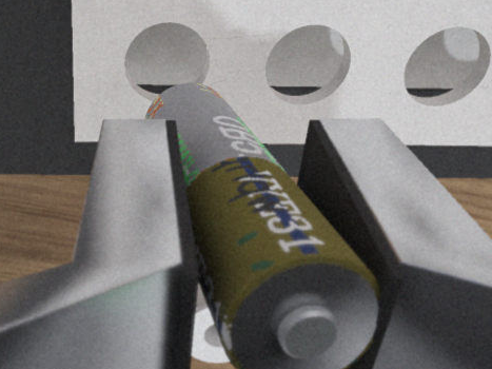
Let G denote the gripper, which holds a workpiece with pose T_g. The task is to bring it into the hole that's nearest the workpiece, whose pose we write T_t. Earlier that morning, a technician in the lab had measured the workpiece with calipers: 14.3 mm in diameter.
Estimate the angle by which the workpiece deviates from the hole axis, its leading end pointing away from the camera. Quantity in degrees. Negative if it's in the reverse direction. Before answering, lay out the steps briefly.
If it were straight, the workpiece would be seen about 28° from end-on
It's seen about 23° from end-on
Its back end leans 28 - 23 = 5° nearer to the camera, so its leading end points further from the camera
Answer: 5
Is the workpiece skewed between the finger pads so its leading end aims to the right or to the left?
Left
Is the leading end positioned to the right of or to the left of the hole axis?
Right
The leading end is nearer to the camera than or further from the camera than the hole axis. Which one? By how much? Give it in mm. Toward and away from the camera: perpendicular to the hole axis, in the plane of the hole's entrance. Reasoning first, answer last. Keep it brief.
Leading end at (187, 125), hole at (167, 64)
Gap along the axis ≈ 16.1 mm
Pushed straight in, it lands at (177, 84)
Its miss has a component of 22.5 px further from the camera
Scale that way ≈ 5.08 px/mm
Offset = 22.5 / 5.08 = 4.4 mm
Answer: Further, 4.4 mm
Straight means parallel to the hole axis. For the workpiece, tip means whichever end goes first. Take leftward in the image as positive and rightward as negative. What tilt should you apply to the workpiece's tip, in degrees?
-6°
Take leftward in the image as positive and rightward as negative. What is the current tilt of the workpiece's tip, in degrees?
6°
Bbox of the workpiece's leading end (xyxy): [143, 82, 230, 165]
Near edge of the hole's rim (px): (157, 23)
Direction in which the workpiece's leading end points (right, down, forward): [-0.10, -0.41, 0.91]
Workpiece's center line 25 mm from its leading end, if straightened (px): (209, 217)
